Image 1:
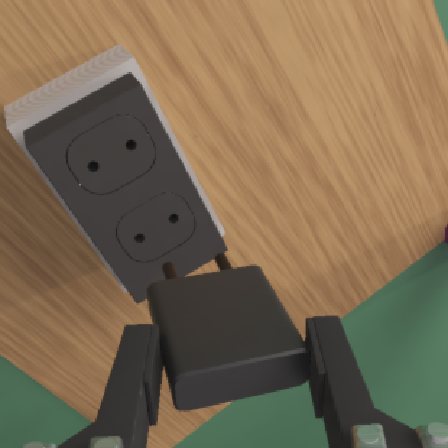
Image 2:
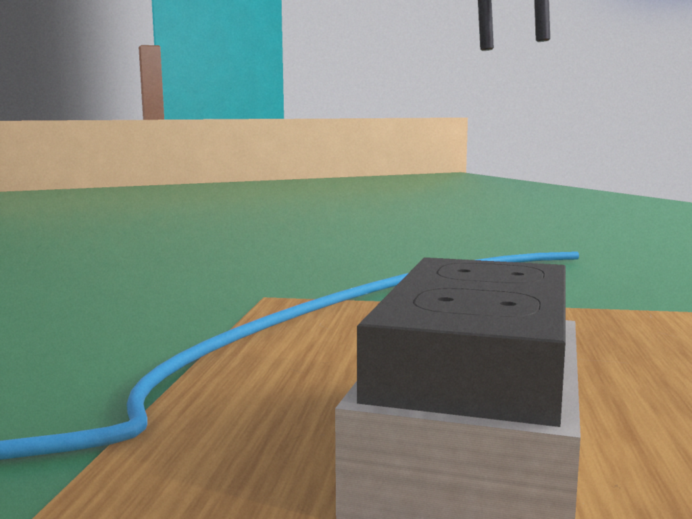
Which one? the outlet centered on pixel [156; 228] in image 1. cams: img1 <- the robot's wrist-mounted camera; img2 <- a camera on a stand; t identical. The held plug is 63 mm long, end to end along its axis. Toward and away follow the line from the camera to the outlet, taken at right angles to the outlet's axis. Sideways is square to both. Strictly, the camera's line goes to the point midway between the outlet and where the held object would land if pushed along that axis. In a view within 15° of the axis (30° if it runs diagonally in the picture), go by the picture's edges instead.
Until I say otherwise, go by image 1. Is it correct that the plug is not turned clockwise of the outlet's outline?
No

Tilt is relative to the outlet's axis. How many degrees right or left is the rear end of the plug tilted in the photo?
5° left.

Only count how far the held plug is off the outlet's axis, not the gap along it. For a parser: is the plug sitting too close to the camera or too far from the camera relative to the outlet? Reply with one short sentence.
It is too close to the camera.

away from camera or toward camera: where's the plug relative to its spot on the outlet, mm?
toward camera, 23.6 mm

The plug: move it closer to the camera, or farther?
Farther
